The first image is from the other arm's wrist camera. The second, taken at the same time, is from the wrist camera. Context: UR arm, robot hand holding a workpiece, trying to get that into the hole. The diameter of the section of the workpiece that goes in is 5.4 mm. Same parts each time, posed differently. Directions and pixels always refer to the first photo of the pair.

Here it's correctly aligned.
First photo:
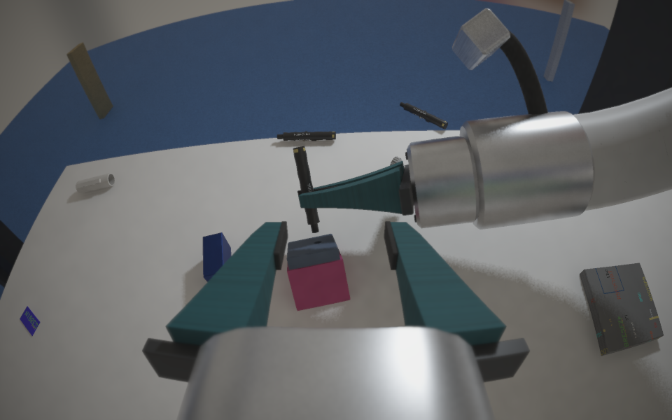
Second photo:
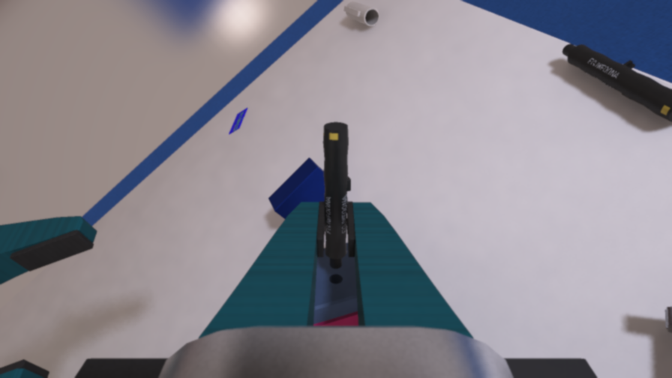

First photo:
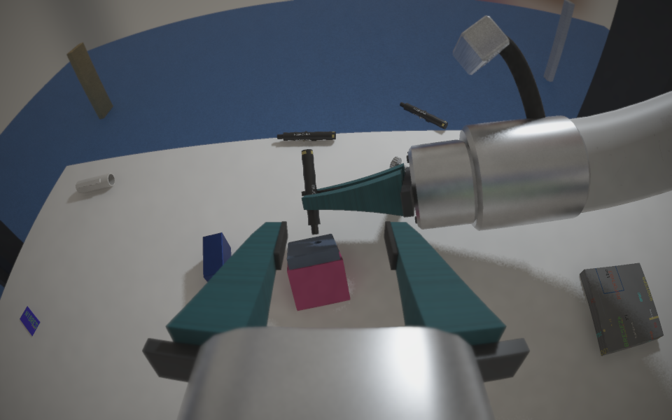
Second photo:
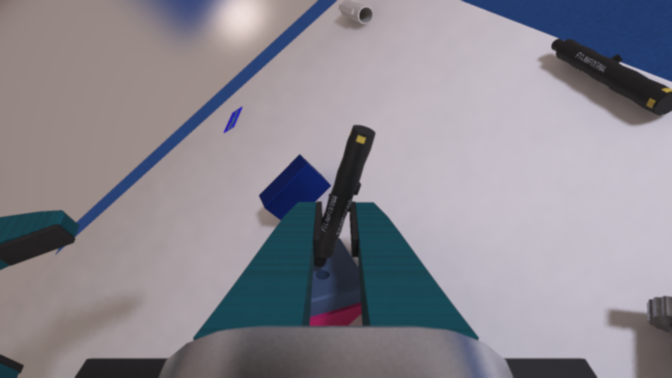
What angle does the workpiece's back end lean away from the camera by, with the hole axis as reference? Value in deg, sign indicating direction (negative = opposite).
15

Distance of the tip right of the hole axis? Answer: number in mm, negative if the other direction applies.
0

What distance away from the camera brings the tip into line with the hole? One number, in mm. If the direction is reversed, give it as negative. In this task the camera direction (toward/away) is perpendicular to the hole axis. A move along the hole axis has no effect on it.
2

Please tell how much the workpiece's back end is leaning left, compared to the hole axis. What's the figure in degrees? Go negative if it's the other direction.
-6

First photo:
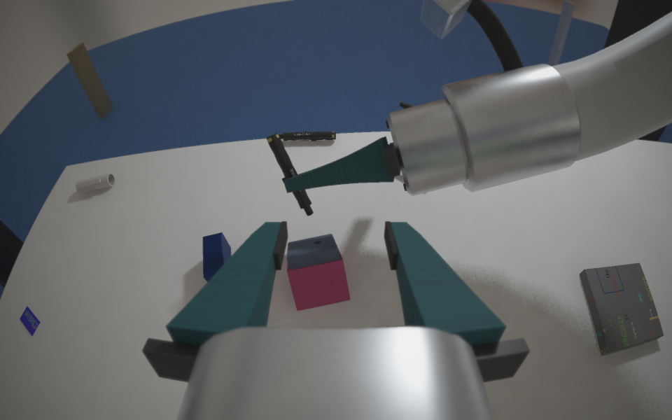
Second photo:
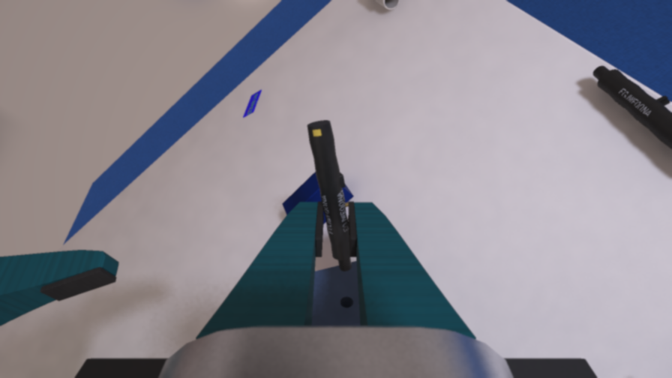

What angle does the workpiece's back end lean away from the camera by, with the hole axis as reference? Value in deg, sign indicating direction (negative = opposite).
-5

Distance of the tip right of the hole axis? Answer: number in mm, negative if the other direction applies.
-1

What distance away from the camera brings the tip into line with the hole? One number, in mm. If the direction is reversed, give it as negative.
0

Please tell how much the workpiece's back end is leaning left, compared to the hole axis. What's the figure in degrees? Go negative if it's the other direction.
15

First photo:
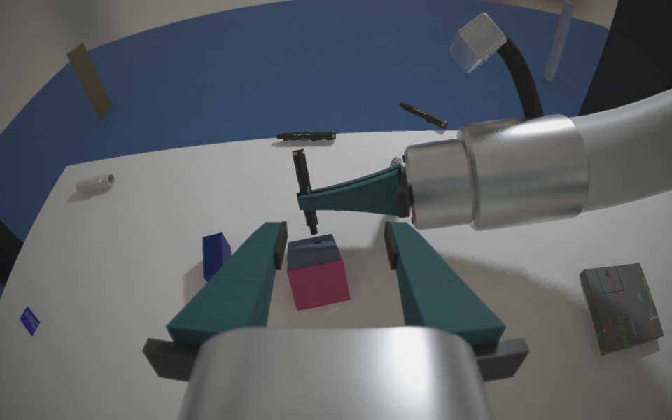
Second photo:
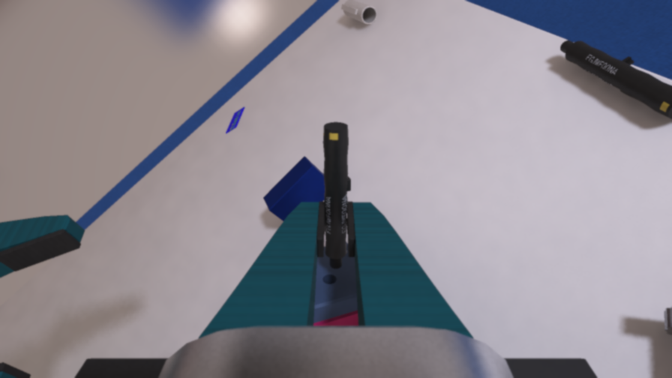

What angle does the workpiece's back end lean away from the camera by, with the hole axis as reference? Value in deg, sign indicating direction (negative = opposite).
0

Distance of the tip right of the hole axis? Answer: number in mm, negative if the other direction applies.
-1

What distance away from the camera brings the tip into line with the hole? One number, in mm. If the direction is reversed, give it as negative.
-3

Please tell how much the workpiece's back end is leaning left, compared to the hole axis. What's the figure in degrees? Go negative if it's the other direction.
0

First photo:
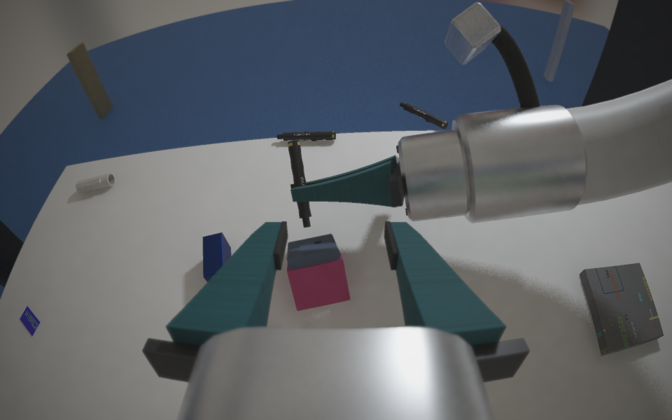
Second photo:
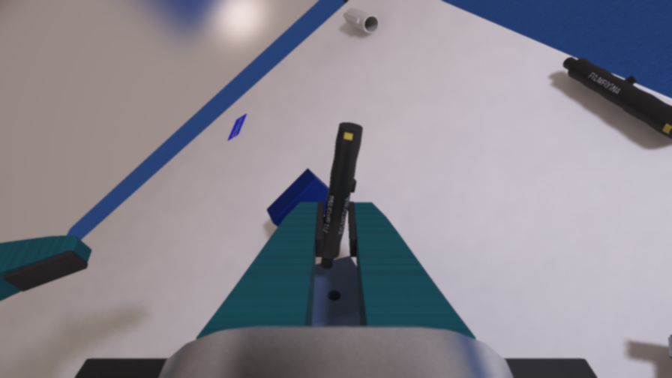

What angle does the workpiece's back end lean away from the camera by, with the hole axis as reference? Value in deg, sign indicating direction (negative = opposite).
8

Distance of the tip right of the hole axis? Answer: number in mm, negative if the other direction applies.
-5

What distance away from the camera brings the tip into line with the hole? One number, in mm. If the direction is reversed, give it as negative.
1

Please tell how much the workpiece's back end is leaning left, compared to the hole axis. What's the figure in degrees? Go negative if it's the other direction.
-2

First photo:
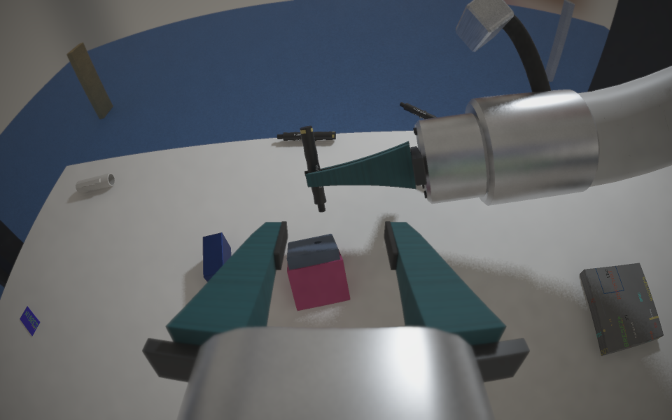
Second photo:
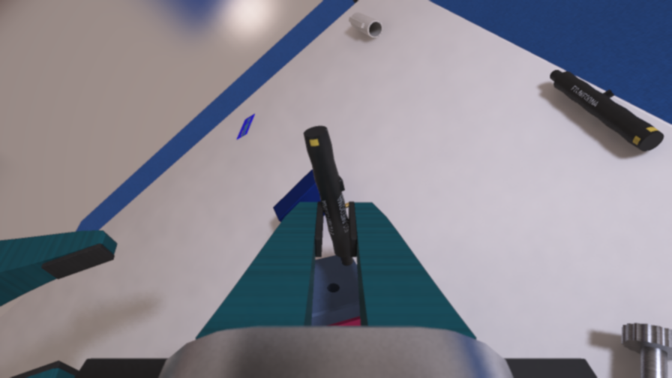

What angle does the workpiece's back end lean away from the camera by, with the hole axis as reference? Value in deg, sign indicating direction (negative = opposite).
-12

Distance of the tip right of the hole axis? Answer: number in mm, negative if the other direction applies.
8

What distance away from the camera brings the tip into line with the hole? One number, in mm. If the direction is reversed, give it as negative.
-4
